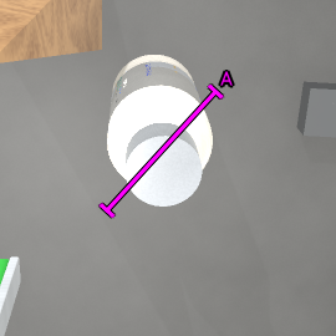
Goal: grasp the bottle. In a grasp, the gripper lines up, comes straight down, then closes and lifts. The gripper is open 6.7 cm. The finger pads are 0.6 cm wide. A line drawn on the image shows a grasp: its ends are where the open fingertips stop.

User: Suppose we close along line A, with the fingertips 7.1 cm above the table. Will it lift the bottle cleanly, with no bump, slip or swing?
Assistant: Yes
